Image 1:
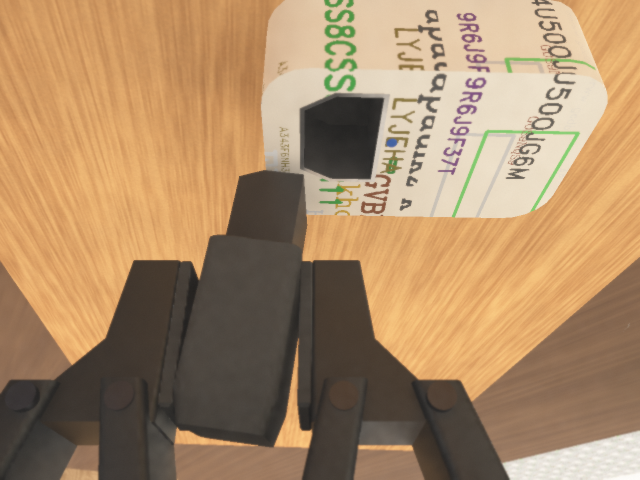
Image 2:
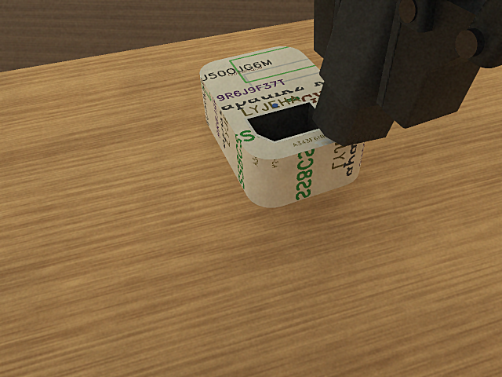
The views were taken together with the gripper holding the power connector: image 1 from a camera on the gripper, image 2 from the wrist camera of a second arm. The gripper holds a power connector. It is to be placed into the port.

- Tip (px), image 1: [275, 197]
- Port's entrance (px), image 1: [340, 141]
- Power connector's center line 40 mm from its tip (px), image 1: [237, 389]
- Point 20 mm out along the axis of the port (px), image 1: [343, 228]
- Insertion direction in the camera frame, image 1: [0.00, -0.84, 0.55]
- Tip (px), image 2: [352, 127]
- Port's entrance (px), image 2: [287, 122]
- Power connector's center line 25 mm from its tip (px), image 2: [384, 54]
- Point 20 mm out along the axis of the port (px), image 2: [289, 64]
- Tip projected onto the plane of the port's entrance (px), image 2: [352, 133]
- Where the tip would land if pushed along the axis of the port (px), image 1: [275, 190]
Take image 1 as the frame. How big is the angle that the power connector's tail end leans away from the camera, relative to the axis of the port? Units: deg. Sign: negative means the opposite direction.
8
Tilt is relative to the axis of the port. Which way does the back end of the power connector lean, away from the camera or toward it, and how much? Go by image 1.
Away from the camera, 8 degrees.
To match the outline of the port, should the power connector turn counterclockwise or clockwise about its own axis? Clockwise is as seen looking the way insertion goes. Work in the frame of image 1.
Clockwise
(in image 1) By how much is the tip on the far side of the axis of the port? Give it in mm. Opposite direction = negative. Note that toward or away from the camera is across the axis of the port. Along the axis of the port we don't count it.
15.3
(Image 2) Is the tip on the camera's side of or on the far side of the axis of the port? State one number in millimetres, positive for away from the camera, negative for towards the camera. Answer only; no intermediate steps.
-3.0
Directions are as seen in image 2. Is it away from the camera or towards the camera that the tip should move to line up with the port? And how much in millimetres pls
Away, 3.0 mm
